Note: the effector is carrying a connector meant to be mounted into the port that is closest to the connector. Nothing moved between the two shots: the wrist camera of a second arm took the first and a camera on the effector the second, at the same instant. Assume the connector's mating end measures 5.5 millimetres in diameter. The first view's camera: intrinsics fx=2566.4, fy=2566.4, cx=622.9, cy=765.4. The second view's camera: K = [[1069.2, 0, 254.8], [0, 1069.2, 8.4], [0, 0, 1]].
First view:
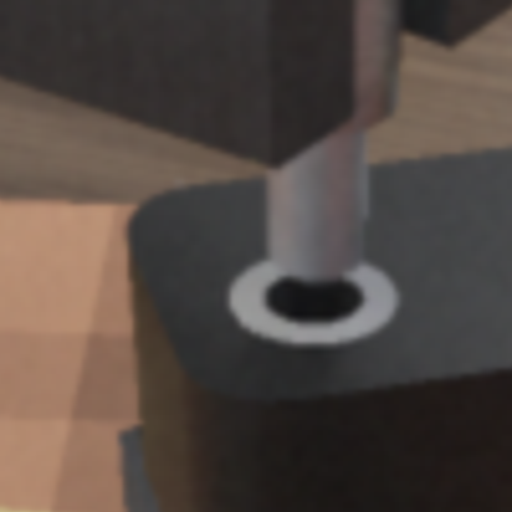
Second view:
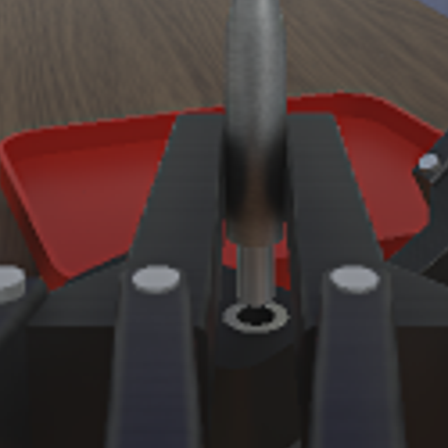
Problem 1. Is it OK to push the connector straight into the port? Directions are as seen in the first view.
Yes. It's lined up and straight, so guide it straight in.
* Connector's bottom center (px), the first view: (316, 266)
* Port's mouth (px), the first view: (313, 298)
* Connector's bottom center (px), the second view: (255, 302)
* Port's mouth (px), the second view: (255, 316)
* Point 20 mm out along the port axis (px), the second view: (255, 193)
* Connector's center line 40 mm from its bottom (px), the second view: (255, 47)
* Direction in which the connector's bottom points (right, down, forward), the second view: [0.00, 0.98, 0.20]
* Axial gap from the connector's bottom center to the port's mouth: 2.2 mm
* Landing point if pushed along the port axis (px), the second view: (255, 315)
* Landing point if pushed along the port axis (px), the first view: (317, 298)
